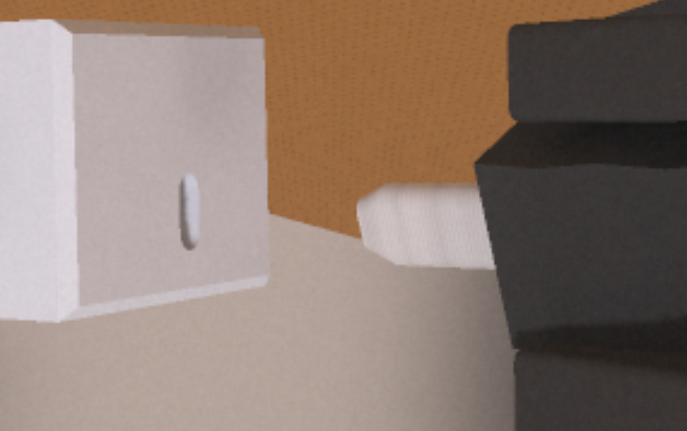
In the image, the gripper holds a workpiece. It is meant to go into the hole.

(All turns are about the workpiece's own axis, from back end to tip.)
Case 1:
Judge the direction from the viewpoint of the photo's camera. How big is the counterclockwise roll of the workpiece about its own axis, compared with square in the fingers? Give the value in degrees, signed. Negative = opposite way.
+22
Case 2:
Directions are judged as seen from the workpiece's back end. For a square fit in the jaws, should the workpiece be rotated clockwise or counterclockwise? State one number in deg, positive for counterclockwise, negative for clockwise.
-22
